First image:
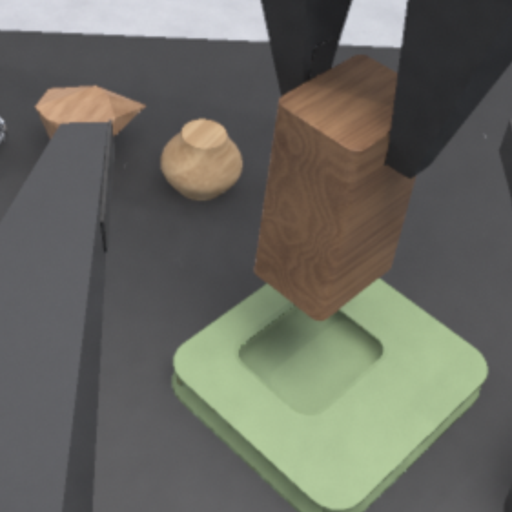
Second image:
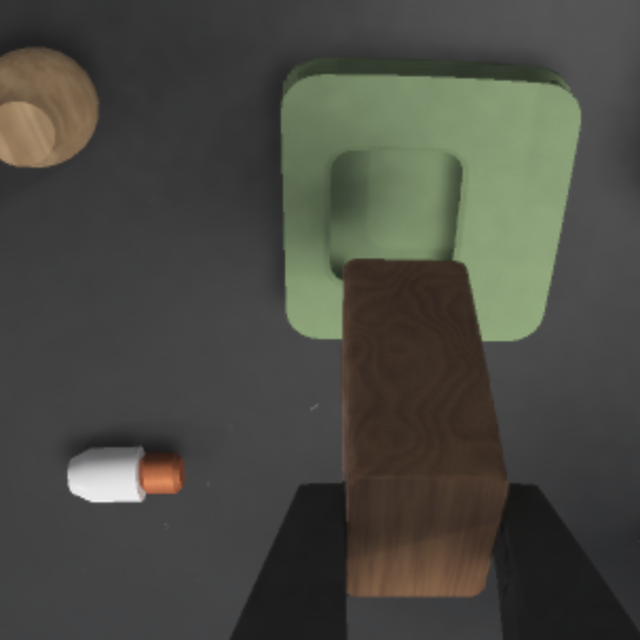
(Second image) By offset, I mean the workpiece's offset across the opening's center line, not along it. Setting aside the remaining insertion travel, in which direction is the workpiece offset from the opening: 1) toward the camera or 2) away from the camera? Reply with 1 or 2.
2

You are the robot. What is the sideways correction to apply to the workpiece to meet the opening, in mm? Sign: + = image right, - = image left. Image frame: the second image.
+1.1 mm

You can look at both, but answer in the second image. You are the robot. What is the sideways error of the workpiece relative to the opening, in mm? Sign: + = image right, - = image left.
-1.1 mm
